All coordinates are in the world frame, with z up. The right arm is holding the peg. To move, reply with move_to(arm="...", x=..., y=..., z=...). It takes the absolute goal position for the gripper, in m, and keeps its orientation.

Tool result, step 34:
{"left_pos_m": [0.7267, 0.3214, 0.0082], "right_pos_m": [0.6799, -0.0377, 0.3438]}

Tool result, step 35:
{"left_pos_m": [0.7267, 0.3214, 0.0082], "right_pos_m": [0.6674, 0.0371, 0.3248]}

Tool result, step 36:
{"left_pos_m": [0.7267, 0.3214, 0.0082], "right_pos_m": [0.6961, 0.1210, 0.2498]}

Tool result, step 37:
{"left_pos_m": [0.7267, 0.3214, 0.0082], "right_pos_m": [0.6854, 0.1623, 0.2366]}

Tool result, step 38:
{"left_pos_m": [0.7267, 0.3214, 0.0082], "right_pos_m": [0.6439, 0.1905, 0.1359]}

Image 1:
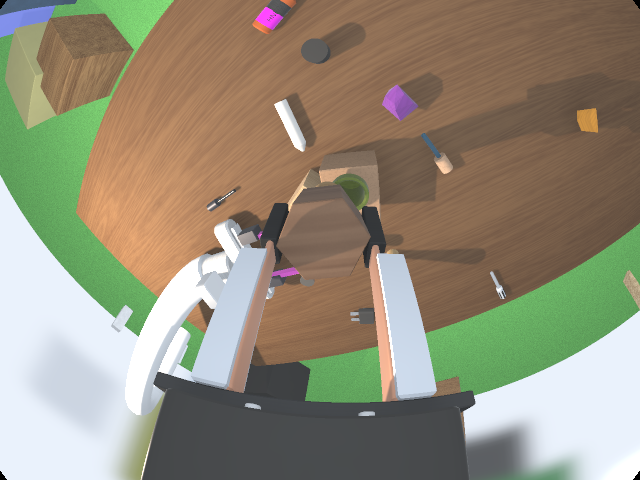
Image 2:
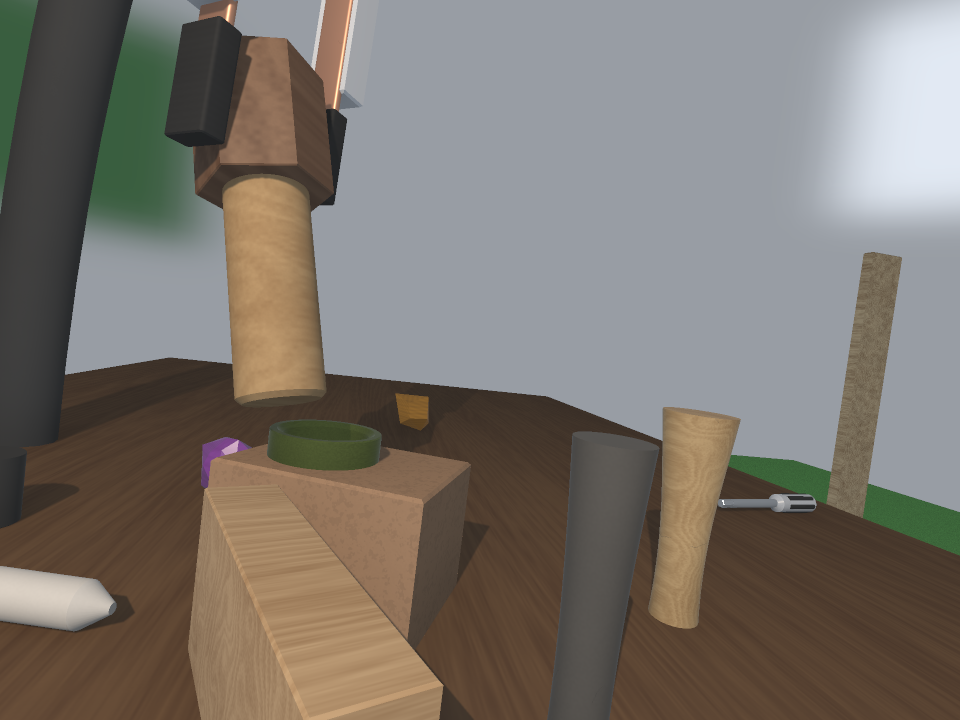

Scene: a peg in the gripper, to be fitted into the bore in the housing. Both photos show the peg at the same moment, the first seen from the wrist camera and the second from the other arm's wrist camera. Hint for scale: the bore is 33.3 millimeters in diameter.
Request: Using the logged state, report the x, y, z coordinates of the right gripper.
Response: [0.6439, 0.1905, 0.1359]
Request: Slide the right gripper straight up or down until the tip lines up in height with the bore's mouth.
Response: move_to(arm="right", x=0.6439, y=0.1905, z=0.1241)
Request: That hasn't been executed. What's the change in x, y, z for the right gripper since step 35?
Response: [-0.0235, 0.1534, -0.1889]
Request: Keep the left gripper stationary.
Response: move_to(arm="left", x=0.7267, y=0.3214, z=0.0082)
